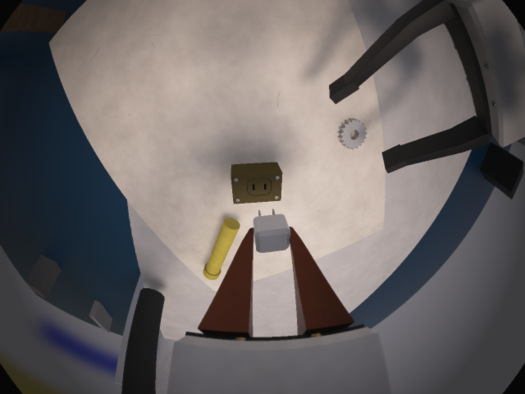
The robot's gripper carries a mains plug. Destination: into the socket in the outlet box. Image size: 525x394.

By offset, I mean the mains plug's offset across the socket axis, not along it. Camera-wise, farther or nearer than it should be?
Farther

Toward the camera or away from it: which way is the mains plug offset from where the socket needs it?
Away

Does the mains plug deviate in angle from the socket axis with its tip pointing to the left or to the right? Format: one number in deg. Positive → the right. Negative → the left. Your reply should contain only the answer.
0

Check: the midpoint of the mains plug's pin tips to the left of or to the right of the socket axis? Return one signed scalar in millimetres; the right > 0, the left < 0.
0.9

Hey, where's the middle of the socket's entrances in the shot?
[259, 186]

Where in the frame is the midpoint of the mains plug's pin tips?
[266, 212]

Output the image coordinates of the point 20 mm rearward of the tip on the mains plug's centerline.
[269, 226]

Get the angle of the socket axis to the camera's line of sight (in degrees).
30

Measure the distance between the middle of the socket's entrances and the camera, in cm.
21.1 cm

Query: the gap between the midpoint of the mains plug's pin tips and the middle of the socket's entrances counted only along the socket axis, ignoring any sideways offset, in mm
42.2

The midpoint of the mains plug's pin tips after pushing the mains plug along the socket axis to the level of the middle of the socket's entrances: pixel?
[260, 189]

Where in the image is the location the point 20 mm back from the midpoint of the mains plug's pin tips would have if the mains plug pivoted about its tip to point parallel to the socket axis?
[269, 226]
